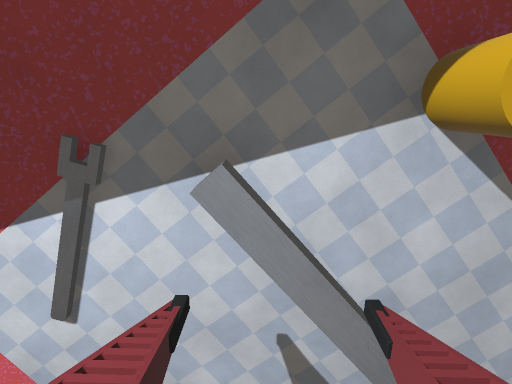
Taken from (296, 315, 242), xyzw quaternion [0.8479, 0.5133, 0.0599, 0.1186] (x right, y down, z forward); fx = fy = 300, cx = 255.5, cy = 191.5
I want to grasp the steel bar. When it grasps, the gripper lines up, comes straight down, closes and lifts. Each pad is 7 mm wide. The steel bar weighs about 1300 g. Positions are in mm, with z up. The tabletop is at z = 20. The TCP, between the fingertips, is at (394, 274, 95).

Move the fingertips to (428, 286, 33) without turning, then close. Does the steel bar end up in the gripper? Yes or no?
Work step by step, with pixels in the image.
Open fingertips: (243, 281) and (369, 284)
Their height above the table: 13 mm
Way in: clear.
The fingers overlap it by 11 mm from their tips.
They meet a corner or a slope.
That's too steep for friction to hold.
Answer: No

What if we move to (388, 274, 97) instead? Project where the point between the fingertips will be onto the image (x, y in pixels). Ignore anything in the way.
(271, 297)

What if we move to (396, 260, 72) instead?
(256, 294)

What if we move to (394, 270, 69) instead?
(269, 281)
